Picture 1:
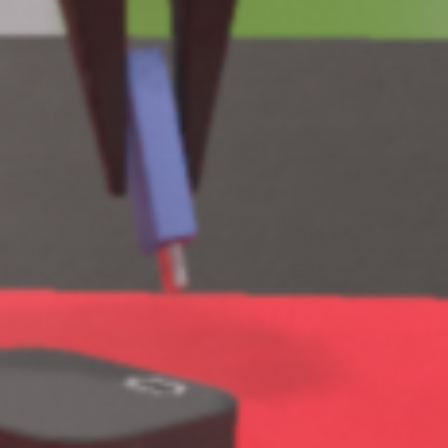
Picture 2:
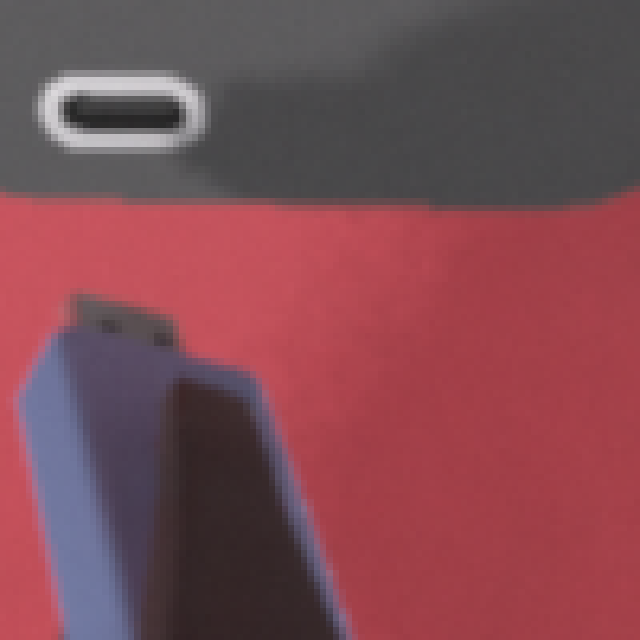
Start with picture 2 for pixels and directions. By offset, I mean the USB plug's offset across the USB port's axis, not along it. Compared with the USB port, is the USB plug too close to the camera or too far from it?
Too far
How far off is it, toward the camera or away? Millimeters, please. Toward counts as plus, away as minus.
-5.4 mm
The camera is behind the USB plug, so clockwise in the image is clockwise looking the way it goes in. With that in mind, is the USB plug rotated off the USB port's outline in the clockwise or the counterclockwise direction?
It's rotated off in the clockwise direction.
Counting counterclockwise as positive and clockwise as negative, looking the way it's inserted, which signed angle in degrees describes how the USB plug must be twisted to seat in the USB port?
29.1°
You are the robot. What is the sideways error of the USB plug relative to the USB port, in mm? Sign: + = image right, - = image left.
+3.7 mm
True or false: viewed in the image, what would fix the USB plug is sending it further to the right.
False
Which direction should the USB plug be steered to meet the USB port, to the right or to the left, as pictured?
It should be steered to the left.
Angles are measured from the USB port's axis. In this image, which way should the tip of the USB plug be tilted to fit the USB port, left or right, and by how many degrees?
Right, 19.6 degrees
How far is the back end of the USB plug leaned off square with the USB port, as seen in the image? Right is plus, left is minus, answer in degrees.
19.6°
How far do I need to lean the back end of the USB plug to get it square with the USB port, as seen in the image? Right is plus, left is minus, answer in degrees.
-19.6°
